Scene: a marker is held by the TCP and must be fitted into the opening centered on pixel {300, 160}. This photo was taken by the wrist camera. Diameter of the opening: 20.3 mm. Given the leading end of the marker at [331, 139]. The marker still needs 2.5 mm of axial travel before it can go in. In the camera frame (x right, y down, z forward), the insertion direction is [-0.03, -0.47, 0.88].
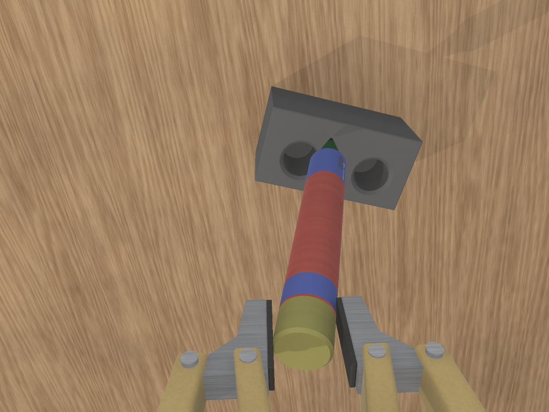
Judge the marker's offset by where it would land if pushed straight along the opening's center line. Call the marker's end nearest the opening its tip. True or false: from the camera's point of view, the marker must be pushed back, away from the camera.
True
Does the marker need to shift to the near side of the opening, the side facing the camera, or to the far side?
far
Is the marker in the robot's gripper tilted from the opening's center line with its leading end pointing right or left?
Right
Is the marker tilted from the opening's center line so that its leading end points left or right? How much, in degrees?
12° right
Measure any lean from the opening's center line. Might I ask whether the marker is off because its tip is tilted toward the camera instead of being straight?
Yes
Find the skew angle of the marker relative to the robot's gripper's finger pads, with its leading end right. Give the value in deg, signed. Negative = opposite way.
11
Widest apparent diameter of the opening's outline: 36 px
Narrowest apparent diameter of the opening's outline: 33 px
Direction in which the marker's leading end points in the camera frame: [0.16, -0.54, 0.83]
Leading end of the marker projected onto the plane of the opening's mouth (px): [330, 137]
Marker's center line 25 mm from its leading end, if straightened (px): [338, 156]
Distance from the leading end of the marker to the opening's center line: 21 mm
